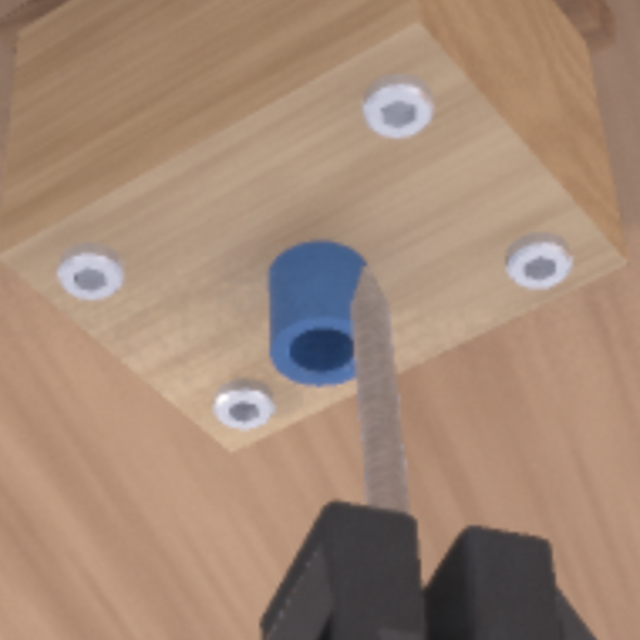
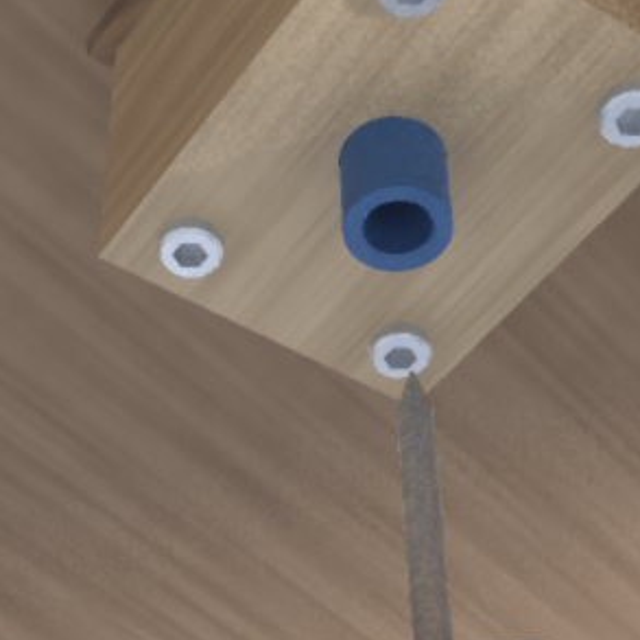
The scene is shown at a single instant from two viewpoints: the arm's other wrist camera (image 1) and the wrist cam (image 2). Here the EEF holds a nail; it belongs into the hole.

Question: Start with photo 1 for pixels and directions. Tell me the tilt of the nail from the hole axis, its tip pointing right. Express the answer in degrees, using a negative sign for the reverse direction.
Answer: -1
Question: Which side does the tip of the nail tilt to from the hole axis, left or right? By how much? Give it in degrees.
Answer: 1 deg left
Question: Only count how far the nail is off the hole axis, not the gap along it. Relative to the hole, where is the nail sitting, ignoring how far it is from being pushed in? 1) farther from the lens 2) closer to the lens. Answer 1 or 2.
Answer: 2
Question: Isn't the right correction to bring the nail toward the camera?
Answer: No
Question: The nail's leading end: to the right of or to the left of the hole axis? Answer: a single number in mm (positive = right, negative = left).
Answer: 3.8
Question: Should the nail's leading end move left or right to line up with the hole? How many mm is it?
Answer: 3.8 mm left
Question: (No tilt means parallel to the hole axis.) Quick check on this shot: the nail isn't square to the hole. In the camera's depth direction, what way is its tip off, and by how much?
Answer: Away from the camera, 2°
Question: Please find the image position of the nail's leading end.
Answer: (366, 267)
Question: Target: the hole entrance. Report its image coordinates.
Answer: (322, 352)
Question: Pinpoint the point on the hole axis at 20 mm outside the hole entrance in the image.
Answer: (332, 556)
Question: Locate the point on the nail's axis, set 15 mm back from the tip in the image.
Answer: (379, 416)
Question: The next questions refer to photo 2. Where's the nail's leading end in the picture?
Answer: (411, 371)
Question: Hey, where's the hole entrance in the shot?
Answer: (397, 230)
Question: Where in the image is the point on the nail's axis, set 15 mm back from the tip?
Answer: (423, 520)
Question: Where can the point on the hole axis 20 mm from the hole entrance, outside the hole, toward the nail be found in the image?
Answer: (412, 422)
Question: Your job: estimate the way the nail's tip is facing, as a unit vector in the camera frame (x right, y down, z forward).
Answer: [-0.03, -0.76, 0.65]
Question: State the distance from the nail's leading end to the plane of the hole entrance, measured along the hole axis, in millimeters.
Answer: 2.5
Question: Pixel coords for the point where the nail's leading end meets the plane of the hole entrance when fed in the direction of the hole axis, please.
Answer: (410, 350)
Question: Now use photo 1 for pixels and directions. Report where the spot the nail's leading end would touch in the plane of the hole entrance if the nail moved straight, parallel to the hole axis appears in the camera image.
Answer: (364, 244)
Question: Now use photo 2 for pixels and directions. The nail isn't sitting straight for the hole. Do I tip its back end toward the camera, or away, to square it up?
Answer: Toward
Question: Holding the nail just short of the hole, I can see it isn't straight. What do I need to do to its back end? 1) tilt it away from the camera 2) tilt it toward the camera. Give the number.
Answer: 2
